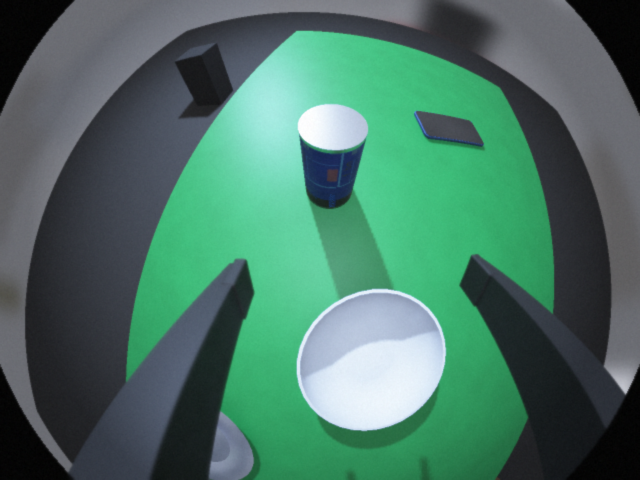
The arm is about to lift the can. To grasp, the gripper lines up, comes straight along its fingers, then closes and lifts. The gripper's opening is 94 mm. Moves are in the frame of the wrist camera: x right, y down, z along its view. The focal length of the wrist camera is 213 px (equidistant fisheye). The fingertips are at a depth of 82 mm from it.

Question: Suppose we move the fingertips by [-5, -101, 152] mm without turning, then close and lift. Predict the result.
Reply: It's held firmly, and lifts cleanly.
